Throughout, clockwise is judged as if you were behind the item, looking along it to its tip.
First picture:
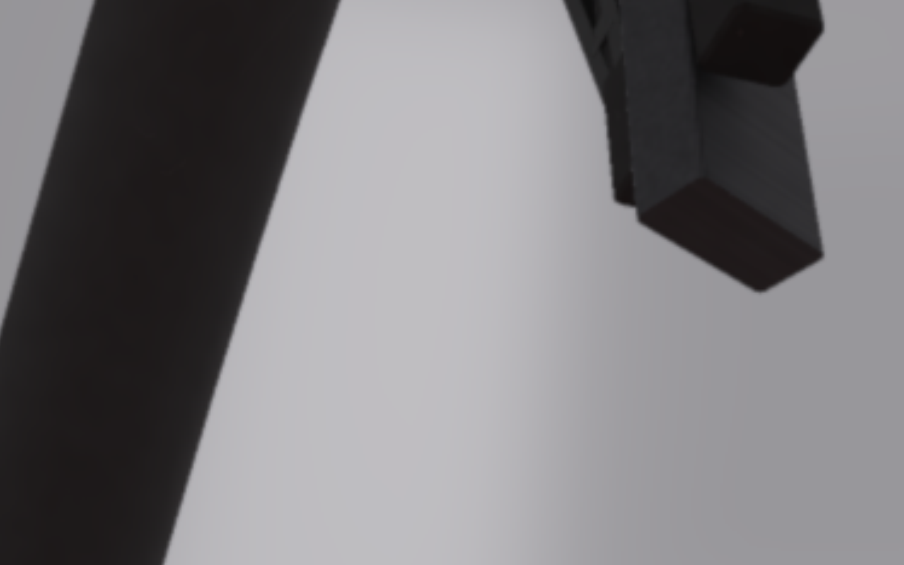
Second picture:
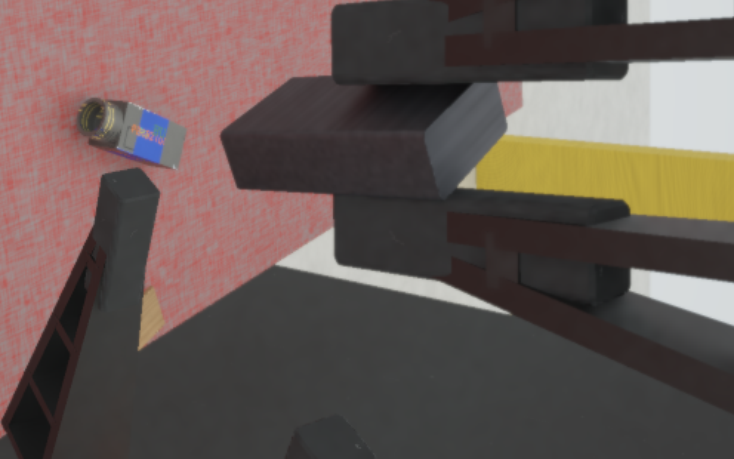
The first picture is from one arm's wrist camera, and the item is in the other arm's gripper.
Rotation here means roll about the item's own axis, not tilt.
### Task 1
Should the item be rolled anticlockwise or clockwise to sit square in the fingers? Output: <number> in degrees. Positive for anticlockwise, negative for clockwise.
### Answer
-24
